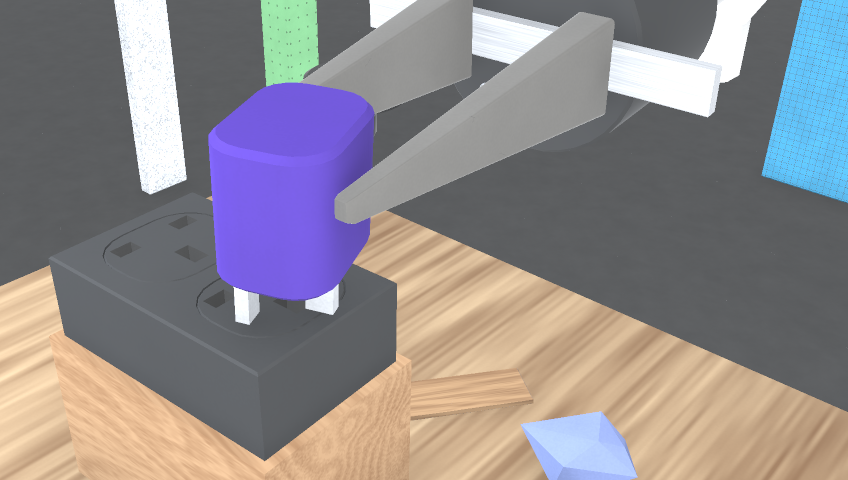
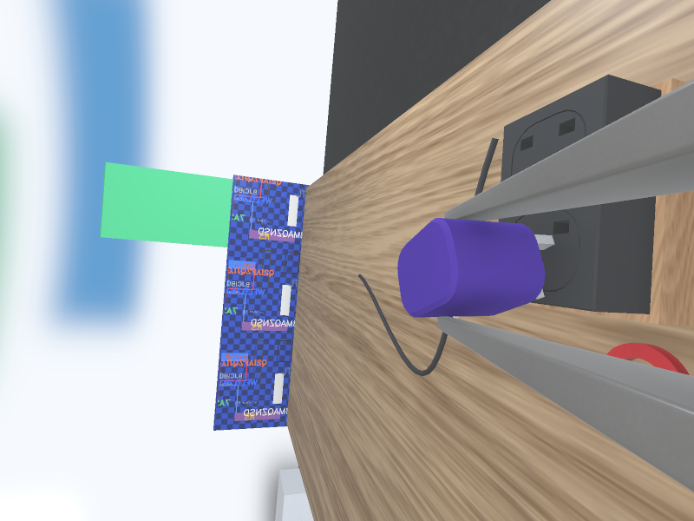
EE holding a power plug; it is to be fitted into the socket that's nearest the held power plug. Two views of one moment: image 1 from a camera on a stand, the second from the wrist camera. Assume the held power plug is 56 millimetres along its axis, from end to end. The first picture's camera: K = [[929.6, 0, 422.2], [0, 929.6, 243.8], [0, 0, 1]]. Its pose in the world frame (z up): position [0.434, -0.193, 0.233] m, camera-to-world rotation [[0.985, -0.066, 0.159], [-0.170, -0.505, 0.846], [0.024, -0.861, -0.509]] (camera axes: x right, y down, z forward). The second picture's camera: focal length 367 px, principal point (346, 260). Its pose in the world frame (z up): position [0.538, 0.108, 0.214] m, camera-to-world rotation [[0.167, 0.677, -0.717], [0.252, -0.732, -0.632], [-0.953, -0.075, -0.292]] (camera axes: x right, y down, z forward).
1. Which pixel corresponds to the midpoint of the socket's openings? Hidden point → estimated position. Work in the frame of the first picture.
(272, 293)
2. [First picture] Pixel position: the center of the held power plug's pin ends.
(296, 303)
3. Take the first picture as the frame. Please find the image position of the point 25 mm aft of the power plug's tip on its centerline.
(295, 225)
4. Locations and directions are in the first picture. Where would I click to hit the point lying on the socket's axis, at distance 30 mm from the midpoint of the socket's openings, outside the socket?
(265, 199)
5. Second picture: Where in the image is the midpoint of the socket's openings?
(538, 250)
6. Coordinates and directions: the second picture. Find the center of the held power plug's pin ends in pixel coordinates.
(535, 272)
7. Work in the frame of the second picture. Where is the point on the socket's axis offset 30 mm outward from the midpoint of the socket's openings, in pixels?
(481, 244)
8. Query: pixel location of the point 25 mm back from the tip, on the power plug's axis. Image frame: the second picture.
(487, 271)
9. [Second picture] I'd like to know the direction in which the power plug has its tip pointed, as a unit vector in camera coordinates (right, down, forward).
[0.96, 0.03, 0.29]
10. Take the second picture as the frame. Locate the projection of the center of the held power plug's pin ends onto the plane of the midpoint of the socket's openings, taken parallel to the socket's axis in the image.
(536, 272)
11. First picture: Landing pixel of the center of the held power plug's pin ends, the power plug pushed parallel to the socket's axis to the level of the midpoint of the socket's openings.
(296, 306)
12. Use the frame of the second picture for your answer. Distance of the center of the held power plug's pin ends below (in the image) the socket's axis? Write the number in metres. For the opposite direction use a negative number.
0.0097
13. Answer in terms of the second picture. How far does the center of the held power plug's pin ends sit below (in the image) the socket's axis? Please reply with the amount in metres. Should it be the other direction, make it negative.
0.0097
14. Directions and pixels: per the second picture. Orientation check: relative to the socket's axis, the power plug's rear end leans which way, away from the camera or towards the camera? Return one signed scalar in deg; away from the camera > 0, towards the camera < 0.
0
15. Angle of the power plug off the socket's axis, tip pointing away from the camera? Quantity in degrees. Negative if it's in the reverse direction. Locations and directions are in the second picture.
0
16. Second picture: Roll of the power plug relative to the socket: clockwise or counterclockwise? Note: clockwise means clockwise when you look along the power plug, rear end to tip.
counterclockwise
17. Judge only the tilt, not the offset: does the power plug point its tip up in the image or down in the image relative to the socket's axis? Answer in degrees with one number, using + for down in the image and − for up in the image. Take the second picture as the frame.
-3
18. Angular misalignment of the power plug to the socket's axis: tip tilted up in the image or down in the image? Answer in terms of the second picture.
up
